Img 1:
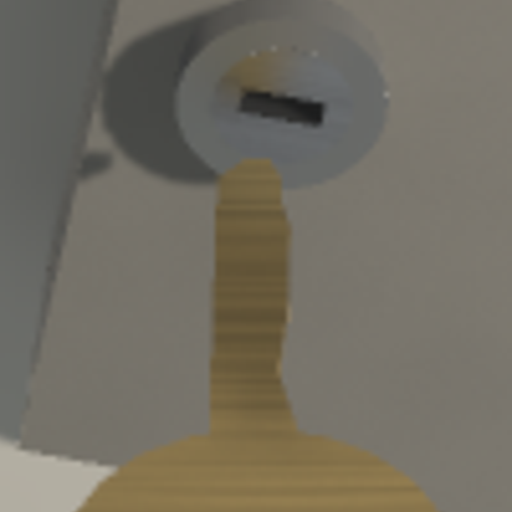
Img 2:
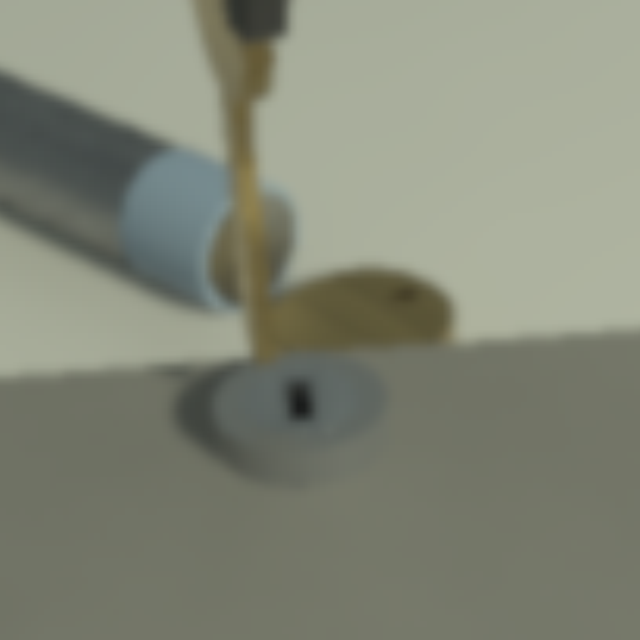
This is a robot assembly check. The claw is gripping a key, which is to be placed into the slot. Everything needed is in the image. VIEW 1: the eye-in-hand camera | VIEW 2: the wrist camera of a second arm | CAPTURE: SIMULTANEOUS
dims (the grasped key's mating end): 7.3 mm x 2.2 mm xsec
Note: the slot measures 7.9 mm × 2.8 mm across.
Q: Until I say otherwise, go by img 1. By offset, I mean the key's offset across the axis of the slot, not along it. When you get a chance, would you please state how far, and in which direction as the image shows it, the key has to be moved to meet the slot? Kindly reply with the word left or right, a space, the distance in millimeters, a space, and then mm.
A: right 2.3 mm

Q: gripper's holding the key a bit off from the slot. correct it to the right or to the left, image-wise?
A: to the right

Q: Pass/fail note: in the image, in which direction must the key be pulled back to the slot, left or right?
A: Right

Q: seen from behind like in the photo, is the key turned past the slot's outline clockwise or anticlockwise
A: anticlockwise

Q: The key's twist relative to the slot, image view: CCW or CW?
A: CCW

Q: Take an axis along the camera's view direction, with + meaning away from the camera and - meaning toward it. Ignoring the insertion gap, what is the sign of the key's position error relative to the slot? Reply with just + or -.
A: +
